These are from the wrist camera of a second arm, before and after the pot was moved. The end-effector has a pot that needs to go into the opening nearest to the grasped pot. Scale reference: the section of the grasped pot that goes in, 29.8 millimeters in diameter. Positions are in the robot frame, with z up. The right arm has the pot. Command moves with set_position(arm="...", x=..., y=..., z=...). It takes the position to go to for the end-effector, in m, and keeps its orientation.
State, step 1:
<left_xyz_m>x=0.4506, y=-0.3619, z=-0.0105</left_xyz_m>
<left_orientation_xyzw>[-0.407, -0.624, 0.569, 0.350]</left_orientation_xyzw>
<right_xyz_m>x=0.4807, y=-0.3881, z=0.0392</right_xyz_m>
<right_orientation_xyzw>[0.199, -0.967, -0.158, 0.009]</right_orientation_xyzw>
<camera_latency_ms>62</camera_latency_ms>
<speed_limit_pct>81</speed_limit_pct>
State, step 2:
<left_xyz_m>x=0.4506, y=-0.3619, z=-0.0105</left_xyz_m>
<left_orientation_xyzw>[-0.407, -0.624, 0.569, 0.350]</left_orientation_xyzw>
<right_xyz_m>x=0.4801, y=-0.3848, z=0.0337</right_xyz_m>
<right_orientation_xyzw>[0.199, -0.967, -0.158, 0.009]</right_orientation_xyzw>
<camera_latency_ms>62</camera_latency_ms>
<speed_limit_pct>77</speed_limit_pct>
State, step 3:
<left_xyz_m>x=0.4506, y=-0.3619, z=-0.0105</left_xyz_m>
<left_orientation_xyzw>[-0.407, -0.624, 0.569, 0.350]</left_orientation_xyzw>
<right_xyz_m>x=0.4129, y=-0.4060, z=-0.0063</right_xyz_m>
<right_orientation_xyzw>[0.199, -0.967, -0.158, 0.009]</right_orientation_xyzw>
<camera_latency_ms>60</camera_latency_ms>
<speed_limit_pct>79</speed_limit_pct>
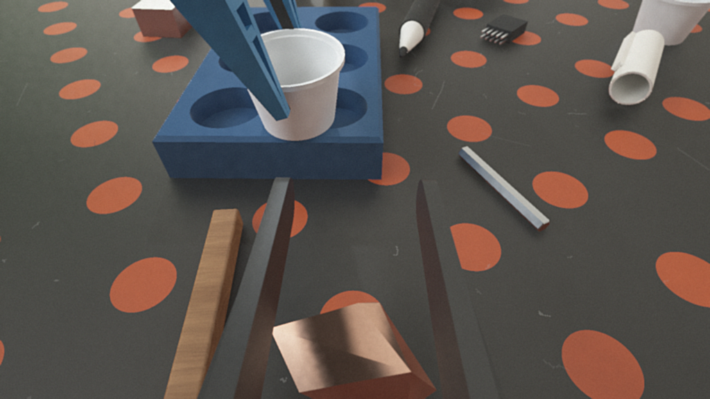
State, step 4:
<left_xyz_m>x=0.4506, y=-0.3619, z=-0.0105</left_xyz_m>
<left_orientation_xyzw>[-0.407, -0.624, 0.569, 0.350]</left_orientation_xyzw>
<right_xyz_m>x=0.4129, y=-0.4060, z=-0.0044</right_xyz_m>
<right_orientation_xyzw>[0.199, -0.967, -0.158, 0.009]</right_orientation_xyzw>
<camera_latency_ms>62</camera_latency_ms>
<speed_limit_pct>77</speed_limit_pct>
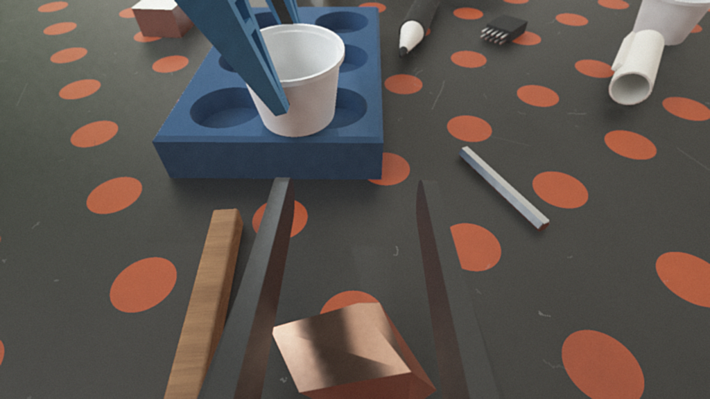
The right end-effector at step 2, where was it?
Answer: x=0.4801, y=-0.3848, z=0.0337
